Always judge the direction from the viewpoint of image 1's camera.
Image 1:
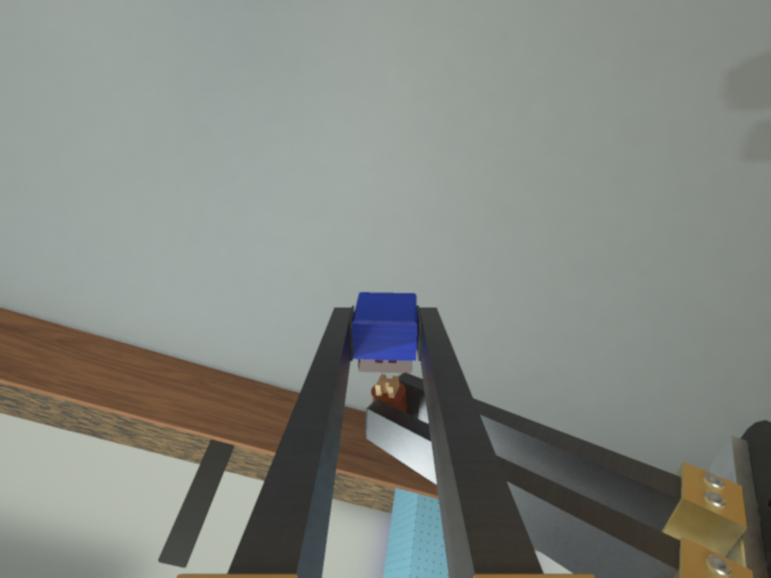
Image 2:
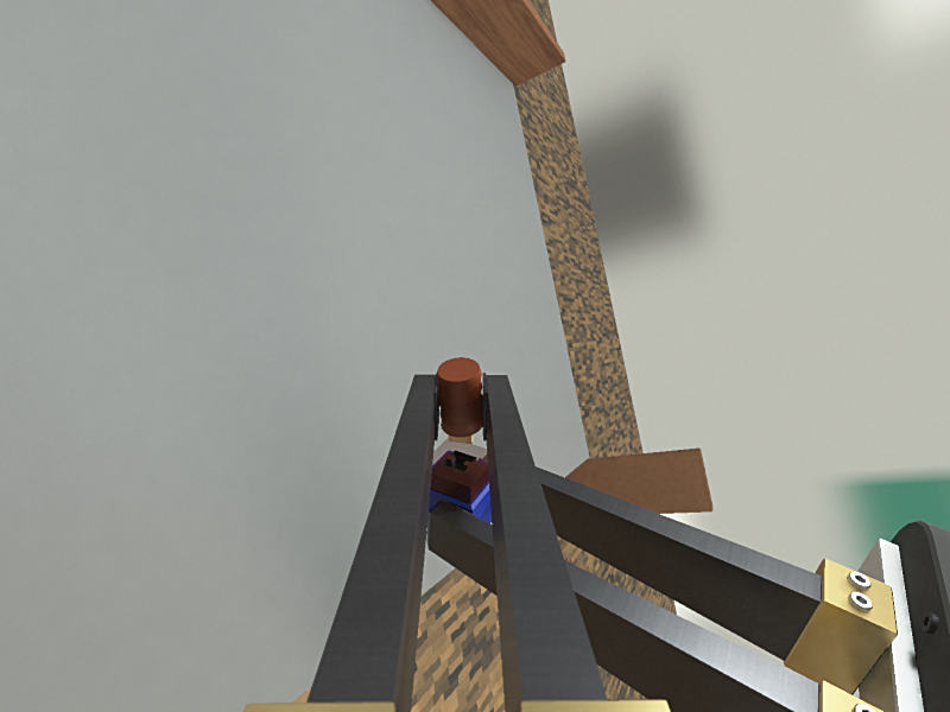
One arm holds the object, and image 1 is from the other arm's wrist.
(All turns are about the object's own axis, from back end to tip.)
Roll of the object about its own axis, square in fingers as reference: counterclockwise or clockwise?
counterclockwise
